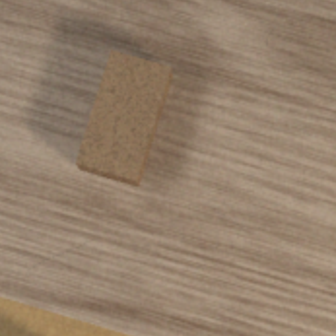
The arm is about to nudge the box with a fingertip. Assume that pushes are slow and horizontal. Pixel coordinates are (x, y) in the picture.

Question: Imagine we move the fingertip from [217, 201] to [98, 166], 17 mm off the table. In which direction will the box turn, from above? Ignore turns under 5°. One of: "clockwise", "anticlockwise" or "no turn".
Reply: clockwise
